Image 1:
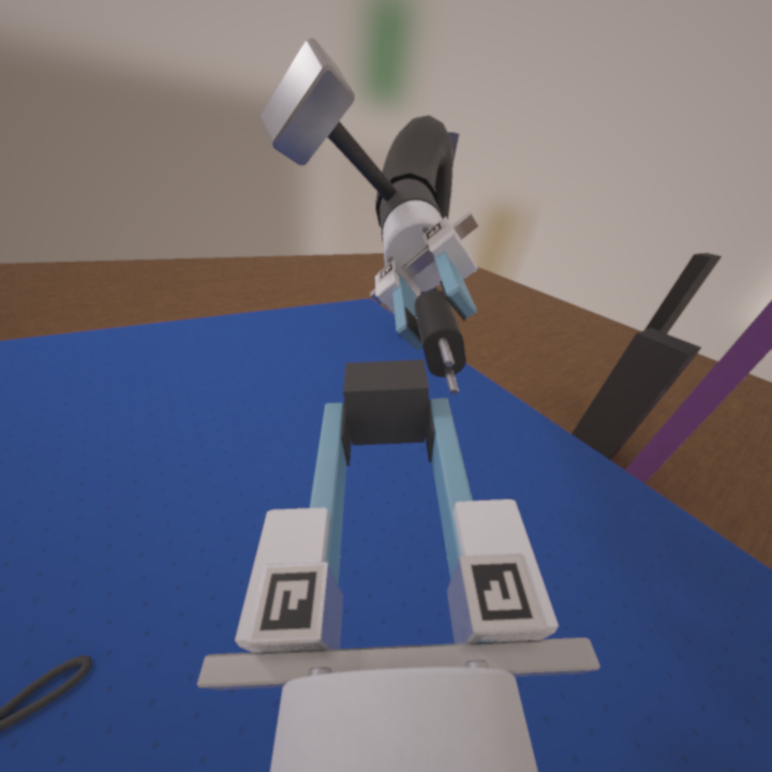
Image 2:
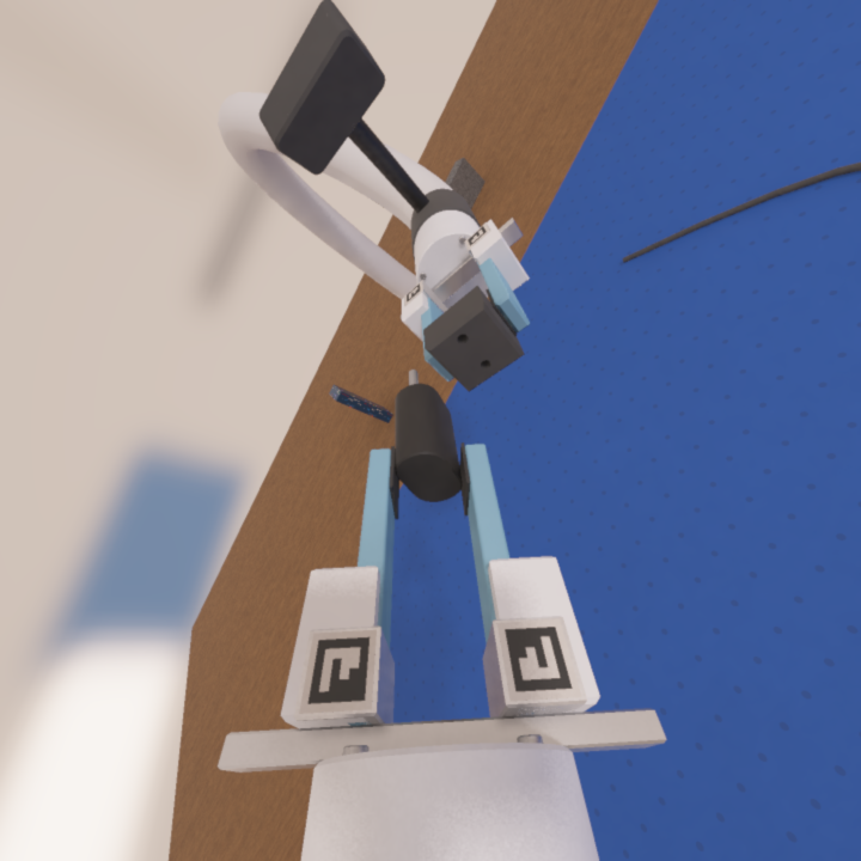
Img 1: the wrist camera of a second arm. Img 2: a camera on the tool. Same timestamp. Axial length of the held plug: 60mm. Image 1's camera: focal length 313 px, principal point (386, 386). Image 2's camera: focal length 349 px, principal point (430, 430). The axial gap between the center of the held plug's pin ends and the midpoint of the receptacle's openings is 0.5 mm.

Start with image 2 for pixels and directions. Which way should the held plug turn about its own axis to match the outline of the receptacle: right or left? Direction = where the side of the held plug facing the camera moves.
left
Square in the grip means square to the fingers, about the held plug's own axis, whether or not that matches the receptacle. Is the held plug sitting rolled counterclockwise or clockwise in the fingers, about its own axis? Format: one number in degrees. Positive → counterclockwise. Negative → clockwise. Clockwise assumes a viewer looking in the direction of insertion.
25
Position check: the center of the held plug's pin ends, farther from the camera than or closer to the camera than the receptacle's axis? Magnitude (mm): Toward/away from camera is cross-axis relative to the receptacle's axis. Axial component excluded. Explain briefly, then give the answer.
Image 2: tip at (422, 386), receptacle at (474, 352)
Image 1: tip at (452, 378), receptacle at (386, 385)
Let g be the gap along the axis, d the offset away from image 2's camera, and s the offset to the right in image 2
s ≈ -28.3 mm
In image 2 it looks 8.5 mm out along the axis: 0.55 g + 0.83 d + 0.12 s = 8.5
In image 1 it looks 2.0 mm out along the axis: 0.69 g - 0.63 d - 0.37 s = 2.0
Solving: g = 0.5 mm, d = 14.0 mm
=> 14.0 mm farther
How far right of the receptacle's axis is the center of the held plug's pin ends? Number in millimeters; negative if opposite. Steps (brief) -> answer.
Tip at (422, 386), receptacle at (474, 352)
Gap along the axis ≈ 0.5 mm
Pushed straight in, it lands at (421, 385)
Its miss has a component of 57.2 px left
Scale that way ≈ 2.02 px/mm
Offset = 57.2 / 2.02 = 28.3 mm
=> -28.3
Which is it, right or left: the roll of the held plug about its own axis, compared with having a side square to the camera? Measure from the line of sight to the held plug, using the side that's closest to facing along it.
left
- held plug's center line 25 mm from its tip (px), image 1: (443, 347)
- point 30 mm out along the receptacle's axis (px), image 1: (384, 348)
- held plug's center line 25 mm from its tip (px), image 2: (424, 418)
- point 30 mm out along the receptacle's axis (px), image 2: (485, 391)
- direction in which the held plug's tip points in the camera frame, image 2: [-0.07, -0.69, 0.72]
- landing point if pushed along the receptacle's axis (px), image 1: (452, 379)
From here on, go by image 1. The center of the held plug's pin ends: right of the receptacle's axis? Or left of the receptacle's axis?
right
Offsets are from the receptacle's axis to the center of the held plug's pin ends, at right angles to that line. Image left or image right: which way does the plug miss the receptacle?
Image right
